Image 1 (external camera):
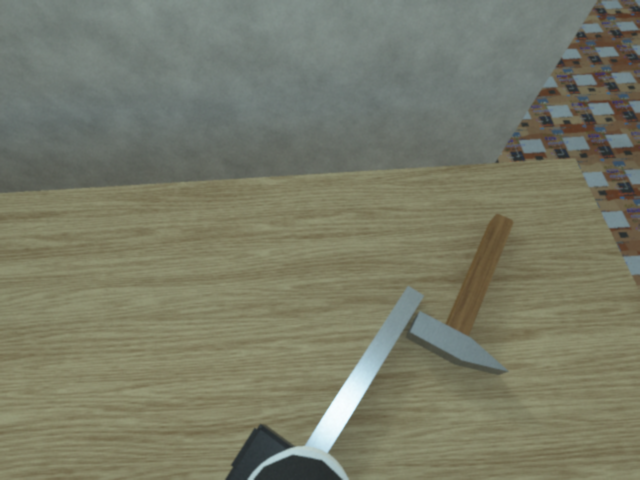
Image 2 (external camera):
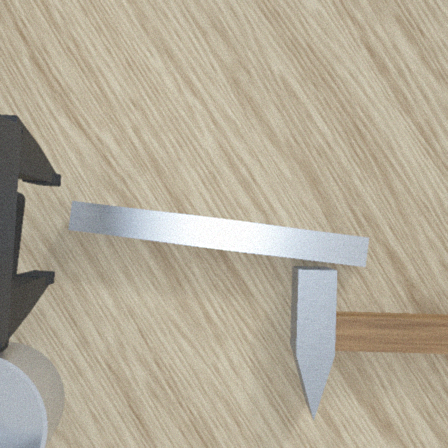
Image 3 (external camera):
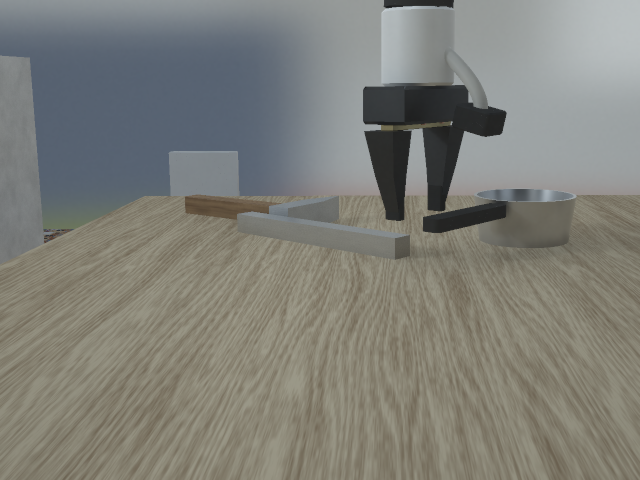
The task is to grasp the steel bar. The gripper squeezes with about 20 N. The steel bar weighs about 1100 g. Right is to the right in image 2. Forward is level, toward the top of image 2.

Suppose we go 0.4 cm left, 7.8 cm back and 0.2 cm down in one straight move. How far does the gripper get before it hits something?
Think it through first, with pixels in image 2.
Path of the gripper's tip: (46, 228) to (43, 326)
Height above the table: 4.6 cm to 4.3 cm
After 6.8 cm, a finger hits the pan at (23, 373).
Answer: About 6.8 cm
